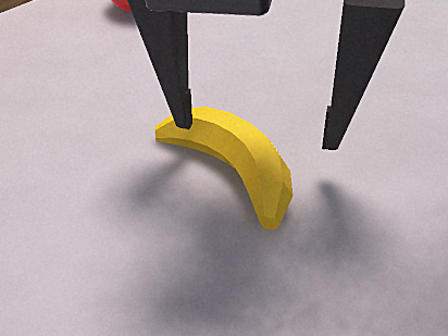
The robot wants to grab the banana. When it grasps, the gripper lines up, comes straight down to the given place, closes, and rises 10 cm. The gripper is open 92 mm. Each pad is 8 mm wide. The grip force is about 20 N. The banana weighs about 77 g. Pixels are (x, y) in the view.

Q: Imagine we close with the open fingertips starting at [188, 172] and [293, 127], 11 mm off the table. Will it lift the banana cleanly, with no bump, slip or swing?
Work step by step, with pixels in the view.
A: Way in: clear.
The fingers overlap it by 18 mm from their tips.
Width at the pads: 34 mm
Once gripped, the pads press on it about 5° from head-on.
Weight: about 77 g
Center of mass: [232, 149], 7 mm horizontally from the middle of where it's gripped
The pads can hold that.
Answer: Yes
